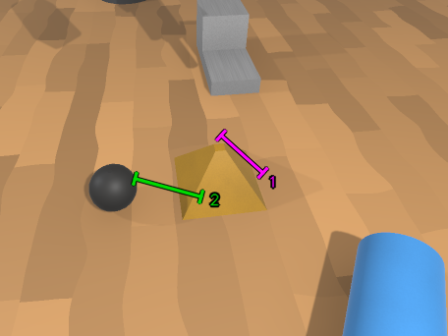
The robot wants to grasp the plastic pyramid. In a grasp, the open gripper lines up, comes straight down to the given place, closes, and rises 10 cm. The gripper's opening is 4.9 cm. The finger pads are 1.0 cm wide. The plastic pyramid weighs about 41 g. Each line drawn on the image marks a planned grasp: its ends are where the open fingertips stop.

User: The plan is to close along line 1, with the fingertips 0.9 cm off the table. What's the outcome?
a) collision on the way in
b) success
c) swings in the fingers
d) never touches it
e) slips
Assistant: e
